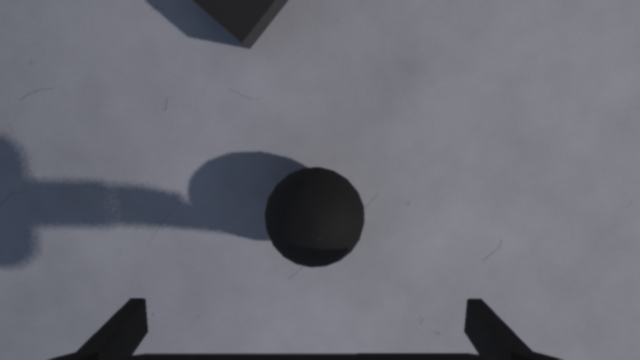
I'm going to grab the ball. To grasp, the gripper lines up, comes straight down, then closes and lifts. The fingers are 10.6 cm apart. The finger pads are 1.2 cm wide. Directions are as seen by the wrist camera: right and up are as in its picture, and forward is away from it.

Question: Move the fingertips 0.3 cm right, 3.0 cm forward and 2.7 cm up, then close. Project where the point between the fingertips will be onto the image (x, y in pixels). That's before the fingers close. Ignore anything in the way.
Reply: (316, 225)

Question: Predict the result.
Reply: It slips out of the fingers as they lift.

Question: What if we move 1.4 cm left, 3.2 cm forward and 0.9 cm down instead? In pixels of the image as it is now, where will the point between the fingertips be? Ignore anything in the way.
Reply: (276, 312)

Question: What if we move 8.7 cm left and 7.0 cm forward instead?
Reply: (140, 269)

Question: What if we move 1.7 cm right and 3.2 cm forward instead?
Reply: (351, 289)

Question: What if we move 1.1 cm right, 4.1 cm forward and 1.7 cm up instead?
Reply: (336, 245)

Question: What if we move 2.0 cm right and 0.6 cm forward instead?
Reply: (364, 309)

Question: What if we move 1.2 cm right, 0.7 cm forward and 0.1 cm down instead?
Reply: (343, 311)
